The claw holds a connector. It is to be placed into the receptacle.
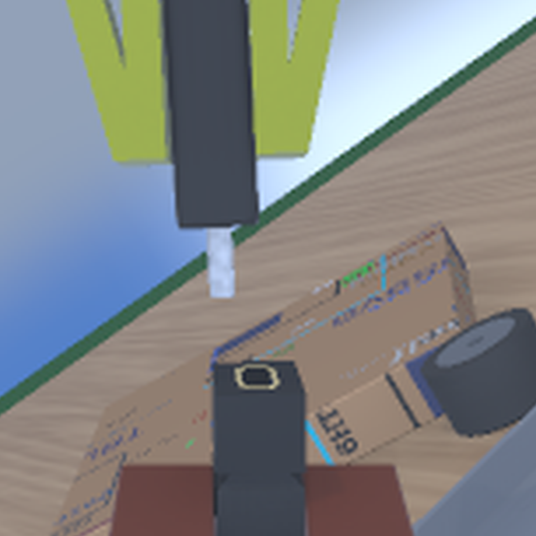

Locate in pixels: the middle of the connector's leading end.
(222, 295)
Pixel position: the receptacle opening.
(256, 377)
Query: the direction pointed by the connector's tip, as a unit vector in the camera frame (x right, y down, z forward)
[0.06, 0.98, 0.17]
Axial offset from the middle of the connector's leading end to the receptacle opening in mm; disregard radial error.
8.6 mm
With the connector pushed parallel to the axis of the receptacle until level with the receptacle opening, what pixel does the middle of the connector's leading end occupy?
(223, 378)
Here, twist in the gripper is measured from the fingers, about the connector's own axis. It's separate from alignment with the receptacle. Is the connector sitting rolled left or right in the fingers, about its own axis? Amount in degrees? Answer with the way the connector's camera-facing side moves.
Right, 1°
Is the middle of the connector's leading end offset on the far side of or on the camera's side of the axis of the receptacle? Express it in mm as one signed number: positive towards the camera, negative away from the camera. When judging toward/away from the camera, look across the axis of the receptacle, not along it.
+0.3
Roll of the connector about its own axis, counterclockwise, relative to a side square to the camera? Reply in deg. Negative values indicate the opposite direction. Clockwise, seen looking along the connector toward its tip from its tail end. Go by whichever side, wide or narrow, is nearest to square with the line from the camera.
0
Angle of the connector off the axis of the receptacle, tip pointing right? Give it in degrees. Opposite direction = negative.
+3
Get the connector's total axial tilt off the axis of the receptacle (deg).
7°
